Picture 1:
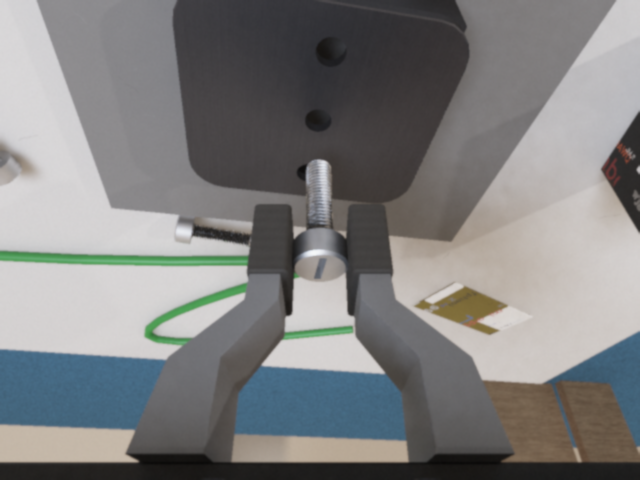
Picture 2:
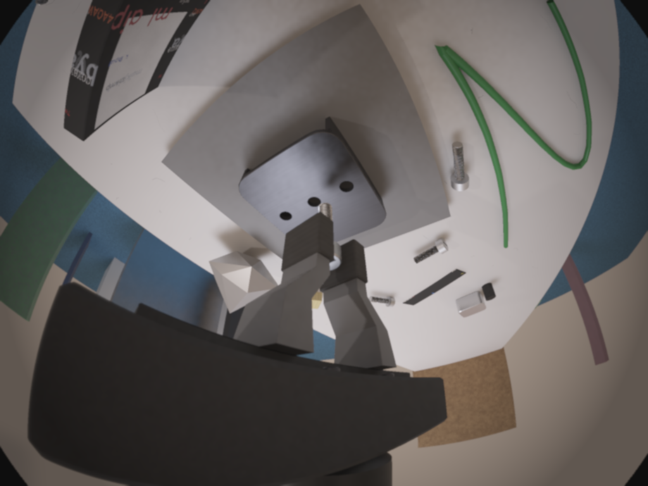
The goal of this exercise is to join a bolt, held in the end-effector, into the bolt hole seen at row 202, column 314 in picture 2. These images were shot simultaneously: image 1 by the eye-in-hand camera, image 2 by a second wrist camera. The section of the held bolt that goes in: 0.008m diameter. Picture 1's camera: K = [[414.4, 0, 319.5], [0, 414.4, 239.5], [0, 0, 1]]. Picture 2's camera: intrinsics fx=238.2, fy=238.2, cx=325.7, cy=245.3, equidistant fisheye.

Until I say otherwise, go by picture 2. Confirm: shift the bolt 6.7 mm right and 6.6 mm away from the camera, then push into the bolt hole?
No. That move goes the wrong way. Shift the bolt 6.7 mm left and 6.6 mm away from the camera. Then guide it straight in.
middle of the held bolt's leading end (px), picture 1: (318, 168)
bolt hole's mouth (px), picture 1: (318, 120)
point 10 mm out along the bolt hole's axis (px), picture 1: (318, 141)
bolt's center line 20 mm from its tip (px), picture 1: (319, 215)
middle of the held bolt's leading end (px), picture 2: (325, 207)
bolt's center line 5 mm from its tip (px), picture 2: (325, 213)
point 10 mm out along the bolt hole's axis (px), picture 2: (313, 213)
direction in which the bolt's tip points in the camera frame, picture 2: [-0.01, -0.78, 0.63]
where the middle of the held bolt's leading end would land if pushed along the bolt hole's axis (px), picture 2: (325, 194)
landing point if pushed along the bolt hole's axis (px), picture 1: (318, 144)
